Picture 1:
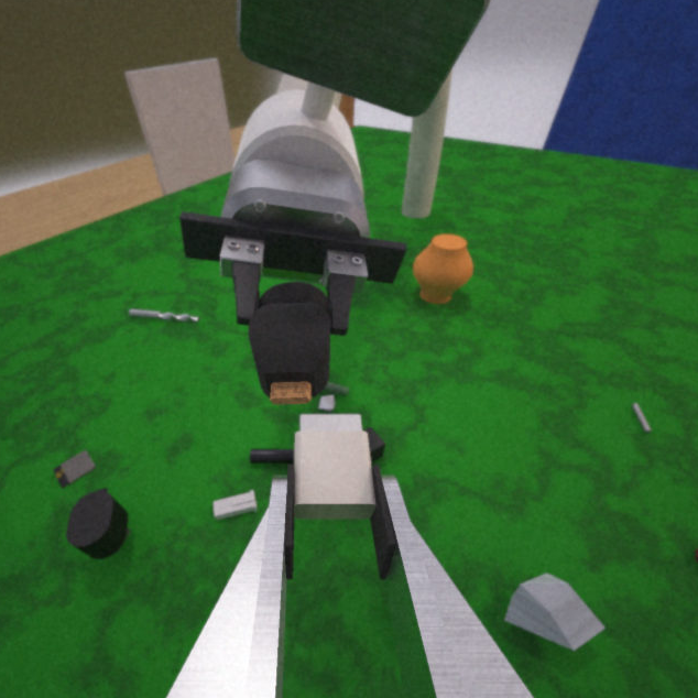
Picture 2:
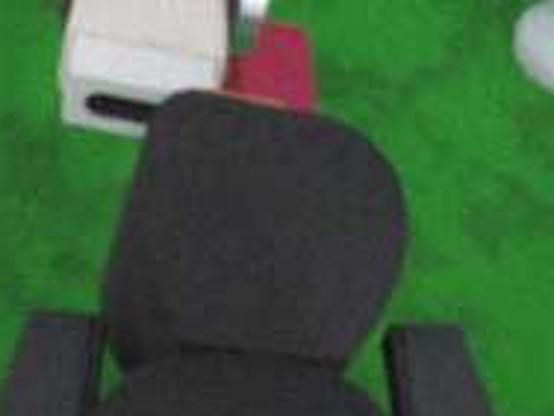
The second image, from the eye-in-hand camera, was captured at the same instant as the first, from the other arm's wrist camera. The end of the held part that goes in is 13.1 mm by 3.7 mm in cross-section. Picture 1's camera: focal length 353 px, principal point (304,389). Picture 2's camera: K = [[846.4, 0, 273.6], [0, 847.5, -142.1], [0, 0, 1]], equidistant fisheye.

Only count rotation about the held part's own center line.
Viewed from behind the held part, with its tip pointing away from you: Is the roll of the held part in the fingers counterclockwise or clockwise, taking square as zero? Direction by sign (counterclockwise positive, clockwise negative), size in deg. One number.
-11

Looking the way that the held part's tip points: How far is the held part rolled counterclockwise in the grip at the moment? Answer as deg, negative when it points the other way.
-11

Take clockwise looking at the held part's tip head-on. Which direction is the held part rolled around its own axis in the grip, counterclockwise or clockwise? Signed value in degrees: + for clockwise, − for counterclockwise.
-11

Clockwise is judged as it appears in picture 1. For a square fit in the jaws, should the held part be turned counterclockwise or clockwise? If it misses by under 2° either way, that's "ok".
Clockwise
